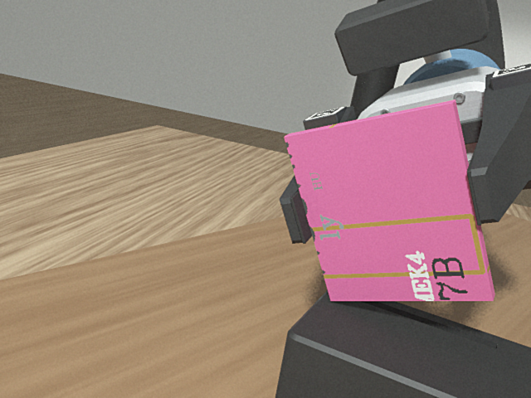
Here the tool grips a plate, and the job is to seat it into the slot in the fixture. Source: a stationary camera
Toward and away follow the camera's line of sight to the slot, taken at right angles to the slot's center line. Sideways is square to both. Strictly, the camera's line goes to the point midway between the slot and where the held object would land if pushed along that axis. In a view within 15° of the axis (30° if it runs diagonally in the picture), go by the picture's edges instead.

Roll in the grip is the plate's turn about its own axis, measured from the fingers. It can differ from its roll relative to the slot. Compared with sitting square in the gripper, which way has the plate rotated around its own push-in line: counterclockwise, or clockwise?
It has rotated clockwise, by 5 degrees.
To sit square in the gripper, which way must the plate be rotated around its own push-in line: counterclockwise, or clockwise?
It must be rotated counterclockwise, by 5 degrees.
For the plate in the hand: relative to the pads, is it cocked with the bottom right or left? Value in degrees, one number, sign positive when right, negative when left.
0
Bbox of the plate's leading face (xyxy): [331, 295, 495, 301]
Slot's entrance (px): (415, 317)
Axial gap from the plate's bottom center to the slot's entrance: 12.3 mm
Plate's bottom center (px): (406, 298)
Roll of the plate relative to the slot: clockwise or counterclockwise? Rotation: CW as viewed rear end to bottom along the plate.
Clockwise
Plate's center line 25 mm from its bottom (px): (390, 232)
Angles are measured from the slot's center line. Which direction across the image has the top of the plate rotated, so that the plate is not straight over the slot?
Left
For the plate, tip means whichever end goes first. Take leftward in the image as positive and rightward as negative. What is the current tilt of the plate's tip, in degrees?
-24°
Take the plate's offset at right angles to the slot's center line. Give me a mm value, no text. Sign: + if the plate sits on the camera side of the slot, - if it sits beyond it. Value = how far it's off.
13.4
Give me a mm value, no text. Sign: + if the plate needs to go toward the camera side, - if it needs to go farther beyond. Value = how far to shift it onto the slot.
-13.4
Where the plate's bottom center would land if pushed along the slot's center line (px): (398, 329)
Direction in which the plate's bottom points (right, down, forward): [0.28, 0.93, 0.24]
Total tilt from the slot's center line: 25 degrees
